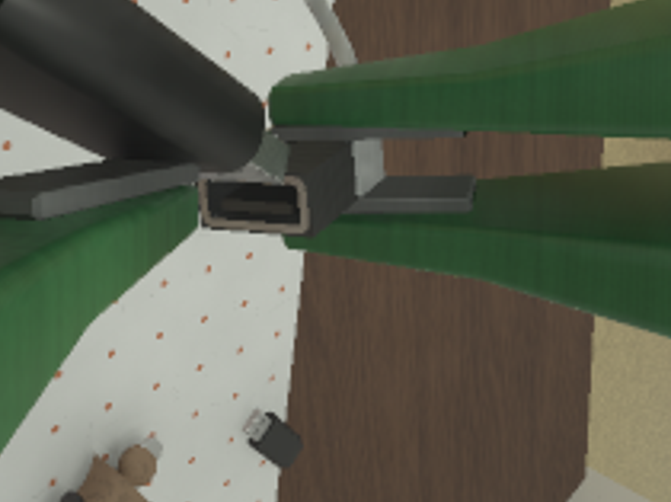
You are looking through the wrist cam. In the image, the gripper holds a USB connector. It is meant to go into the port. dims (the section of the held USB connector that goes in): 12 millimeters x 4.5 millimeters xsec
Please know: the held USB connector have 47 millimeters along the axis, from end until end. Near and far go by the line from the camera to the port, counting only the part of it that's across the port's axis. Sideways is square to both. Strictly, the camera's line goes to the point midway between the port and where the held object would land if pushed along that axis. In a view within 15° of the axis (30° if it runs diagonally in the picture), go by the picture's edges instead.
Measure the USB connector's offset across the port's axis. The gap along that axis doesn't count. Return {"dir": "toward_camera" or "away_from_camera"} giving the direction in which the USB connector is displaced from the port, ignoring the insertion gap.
{"dir": "toward_camera"}

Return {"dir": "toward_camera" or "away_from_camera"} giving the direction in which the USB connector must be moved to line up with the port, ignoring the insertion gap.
{"dir": "away_from_camera"}

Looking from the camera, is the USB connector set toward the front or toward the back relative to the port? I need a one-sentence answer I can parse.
It is set toward the front.

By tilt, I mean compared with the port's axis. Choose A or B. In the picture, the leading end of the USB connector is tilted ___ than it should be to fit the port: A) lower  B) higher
A

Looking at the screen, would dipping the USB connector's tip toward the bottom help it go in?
No

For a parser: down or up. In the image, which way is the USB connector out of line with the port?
up

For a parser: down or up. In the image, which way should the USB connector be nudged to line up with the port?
down

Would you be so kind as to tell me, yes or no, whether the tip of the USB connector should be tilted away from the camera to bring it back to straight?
No
